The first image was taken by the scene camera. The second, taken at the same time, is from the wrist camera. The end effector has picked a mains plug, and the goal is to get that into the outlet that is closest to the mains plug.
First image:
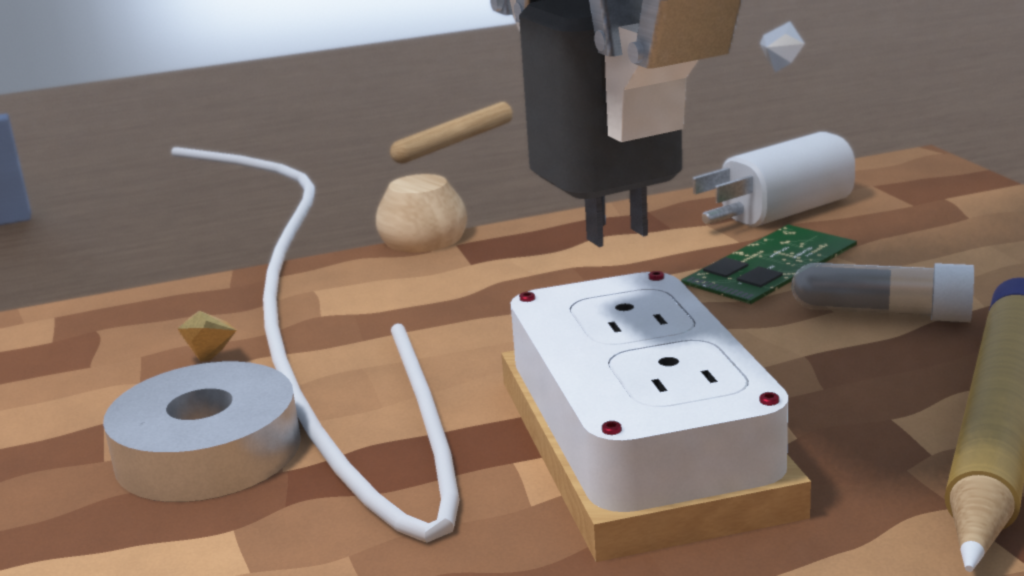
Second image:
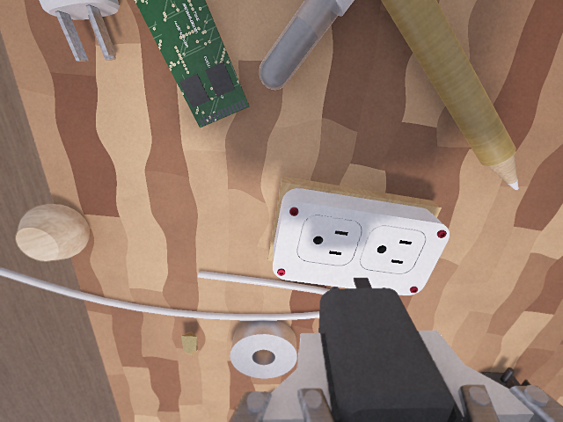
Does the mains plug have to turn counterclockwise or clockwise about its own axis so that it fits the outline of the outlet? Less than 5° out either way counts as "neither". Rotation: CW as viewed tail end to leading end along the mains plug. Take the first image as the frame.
clockwise

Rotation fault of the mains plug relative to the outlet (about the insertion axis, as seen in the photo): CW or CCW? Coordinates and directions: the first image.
CCW

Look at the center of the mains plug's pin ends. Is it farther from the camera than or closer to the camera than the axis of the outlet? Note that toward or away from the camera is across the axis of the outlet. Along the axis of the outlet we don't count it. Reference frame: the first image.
closer

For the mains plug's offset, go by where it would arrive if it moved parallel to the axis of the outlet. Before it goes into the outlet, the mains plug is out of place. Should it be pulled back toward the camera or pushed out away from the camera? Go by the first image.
Pushed out
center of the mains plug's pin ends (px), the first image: (607, 232)
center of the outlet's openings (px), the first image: (631, 315)
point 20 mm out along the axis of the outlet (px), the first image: (628, 246)
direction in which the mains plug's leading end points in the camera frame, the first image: [0.07, 0.92, 0.40]
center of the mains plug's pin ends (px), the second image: (347, 289)
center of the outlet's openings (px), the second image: (328, 241)
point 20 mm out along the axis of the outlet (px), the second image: (335, 264)
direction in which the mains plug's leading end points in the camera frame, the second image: [-0.01, -0.46, 0.89]
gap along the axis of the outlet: 0.0274 m
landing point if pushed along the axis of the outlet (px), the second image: (336, 254)
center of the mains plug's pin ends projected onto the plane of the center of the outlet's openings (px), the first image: (612, 329)
